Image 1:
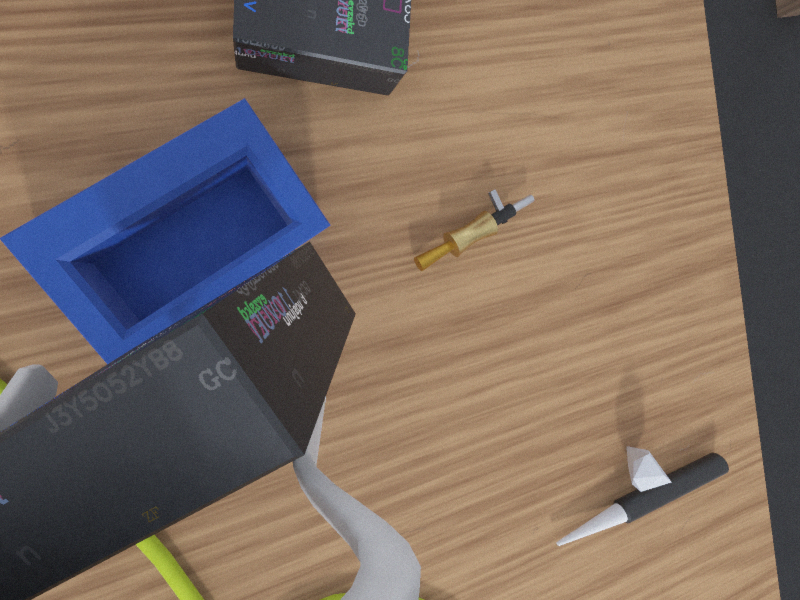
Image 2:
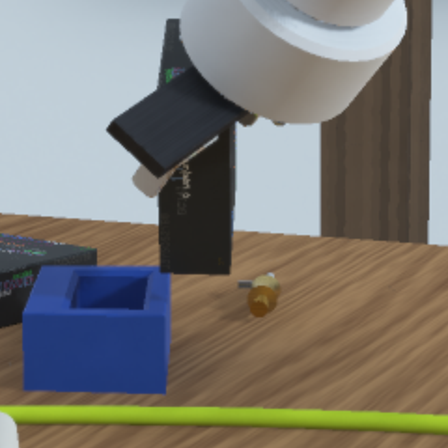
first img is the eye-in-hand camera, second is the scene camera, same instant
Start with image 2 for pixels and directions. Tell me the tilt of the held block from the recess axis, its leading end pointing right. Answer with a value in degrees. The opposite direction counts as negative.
1
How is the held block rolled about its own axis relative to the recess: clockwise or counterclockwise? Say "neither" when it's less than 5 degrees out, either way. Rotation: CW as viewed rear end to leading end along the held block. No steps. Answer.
neither
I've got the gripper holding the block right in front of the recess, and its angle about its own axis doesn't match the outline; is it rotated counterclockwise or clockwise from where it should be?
It's rotated 2° clockwise from where it should be.
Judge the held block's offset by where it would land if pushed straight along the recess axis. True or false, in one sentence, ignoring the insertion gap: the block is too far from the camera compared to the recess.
False, it is not too far from the camera.
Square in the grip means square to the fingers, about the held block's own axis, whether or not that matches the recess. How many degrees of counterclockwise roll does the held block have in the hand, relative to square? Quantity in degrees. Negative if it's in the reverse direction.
31
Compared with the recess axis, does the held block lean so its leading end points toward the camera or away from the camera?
Away
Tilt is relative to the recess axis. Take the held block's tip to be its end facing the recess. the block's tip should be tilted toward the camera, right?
yes
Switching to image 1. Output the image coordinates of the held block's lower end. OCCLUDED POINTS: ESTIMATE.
x=245, y=329
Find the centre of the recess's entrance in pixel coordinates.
x=187, y=240
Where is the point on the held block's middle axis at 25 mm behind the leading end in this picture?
x=207, y=365
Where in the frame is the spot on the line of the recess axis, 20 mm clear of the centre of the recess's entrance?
x=176, y=235
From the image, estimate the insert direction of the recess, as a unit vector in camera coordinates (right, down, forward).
[-0.29, -0.06, 0.96]
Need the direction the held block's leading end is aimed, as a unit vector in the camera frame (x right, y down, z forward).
[0.01, -0.25, 0.97]
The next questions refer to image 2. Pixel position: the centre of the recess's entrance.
x=109, y=288
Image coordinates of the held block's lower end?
x=199, y=230
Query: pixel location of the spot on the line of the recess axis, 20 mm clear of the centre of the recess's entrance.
x=108, y=231
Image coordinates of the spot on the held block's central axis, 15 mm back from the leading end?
x=198, y=192
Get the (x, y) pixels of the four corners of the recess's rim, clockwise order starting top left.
x=78, y=270, x=148, y=271, x=142, y=308, x=67, y=307
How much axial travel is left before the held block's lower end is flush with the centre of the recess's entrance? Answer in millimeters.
20.6 mm
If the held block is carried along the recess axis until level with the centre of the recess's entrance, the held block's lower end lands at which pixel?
x=199, y=289
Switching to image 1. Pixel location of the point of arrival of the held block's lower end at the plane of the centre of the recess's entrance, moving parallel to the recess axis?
x=247, y=321
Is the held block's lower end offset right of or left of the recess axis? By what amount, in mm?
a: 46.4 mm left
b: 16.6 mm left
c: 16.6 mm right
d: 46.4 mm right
c
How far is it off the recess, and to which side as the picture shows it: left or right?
16.6 mm to the right
